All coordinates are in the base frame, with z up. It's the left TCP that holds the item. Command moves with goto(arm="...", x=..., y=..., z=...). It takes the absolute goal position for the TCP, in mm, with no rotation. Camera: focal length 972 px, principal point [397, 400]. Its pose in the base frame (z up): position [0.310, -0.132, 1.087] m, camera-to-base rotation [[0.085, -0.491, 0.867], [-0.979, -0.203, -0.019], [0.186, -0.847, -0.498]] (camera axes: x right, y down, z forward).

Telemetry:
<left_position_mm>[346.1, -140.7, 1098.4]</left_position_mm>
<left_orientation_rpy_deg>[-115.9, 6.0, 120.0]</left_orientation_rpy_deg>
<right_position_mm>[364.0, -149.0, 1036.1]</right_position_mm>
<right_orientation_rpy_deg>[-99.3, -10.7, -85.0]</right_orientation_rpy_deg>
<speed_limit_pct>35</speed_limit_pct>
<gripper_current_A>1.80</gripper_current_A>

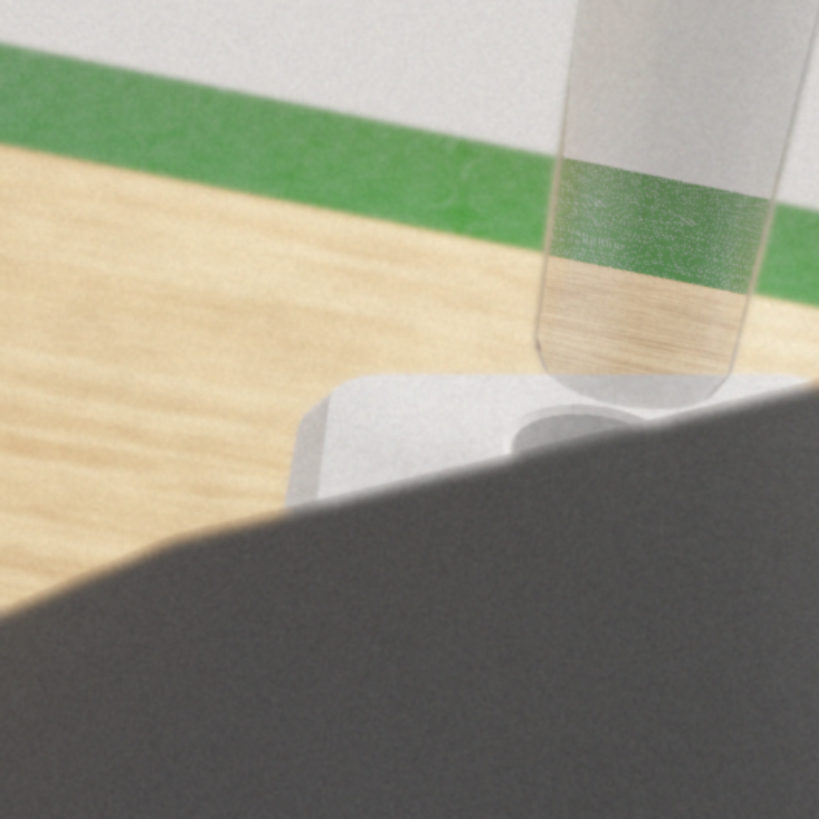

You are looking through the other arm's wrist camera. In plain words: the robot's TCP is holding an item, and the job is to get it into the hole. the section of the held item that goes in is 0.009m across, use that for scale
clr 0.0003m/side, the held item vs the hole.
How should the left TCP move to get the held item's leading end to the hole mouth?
goto(arm="left", x=356.4, y=-142.9, z=1087.8)
